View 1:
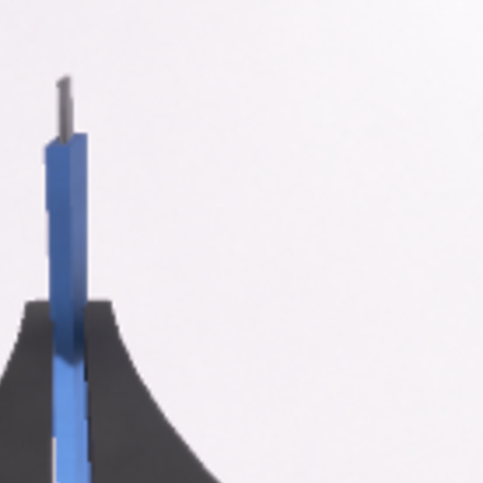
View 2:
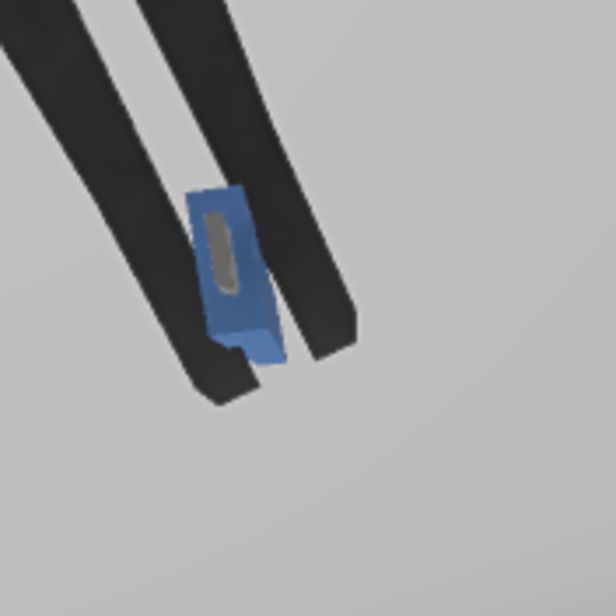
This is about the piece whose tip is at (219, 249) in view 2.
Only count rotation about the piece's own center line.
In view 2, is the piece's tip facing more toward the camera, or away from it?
toward

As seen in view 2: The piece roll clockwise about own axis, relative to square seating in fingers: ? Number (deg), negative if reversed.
16.6

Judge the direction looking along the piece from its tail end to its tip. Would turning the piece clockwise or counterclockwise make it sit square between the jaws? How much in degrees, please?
clockwise, 16.6 deg

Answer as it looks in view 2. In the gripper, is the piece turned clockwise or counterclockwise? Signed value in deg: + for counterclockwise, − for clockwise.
-16.6
